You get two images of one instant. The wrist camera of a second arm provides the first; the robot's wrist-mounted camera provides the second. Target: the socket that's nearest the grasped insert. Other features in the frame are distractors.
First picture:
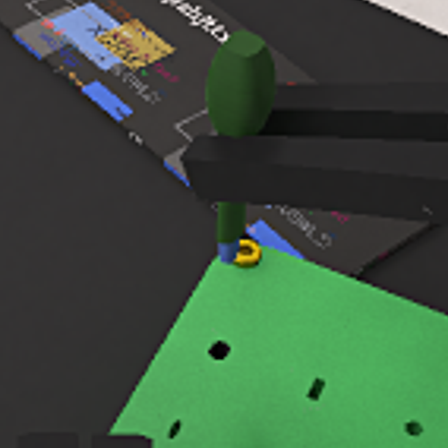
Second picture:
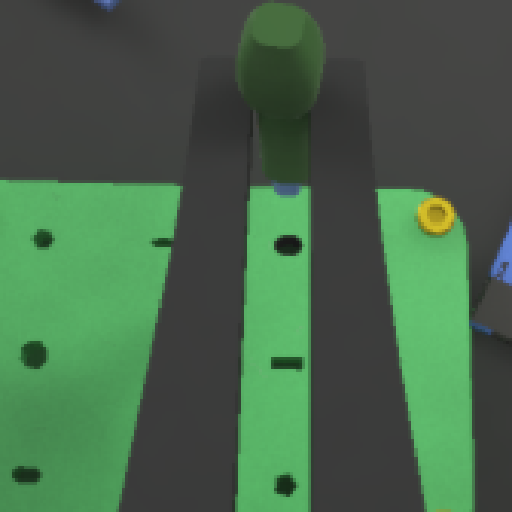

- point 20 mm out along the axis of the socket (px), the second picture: x=288, y=208
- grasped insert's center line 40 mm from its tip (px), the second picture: x=280, y=64
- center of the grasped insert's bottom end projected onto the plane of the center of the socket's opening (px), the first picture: x=215, y=350
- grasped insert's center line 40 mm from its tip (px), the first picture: x=240, y=90
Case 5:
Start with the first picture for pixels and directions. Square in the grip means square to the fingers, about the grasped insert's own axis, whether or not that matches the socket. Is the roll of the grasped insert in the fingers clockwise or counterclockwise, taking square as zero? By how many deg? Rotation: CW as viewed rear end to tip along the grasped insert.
Can't tell exactly from this view: somewhere between 14° clockwise and 18° counterclockwise. I'd look again from closer, or from another side.
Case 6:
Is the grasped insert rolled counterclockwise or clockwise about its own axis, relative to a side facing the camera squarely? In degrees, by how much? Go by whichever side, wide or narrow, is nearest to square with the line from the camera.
Unclear from this view: probably between 52° clockwise and 6° clockwise. A closer look or another angle would help.
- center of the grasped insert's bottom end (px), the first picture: x=228, y=256
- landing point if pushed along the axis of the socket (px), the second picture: x=286, y=240
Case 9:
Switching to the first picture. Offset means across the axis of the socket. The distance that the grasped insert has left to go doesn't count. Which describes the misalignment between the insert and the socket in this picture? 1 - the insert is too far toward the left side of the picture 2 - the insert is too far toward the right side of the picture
1
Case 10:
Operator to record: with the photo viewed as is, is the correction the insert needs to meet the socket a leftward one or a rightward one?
Rightward
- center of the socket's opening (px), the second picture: x=288, y=245
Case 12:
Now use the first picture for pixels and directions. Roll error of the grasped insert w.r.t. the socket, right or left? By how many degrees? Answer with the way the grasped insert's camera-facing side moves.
Can't tell exactly from this view: probably between 17° left and 15° right. I'd look again from closer, or from another side.
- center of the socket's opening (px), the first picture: x=219, y=350
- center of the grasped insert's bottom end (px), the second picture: x=287, y=187
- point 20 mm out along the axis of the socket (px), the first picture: x=229, y=283
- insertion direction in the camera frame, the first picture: [-0.04, 0.57, 0.82]
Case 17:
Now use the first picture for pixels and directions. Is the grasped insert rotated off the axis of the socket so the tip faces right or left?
right
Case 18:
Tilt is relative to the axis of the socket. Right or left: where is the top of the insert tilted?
left
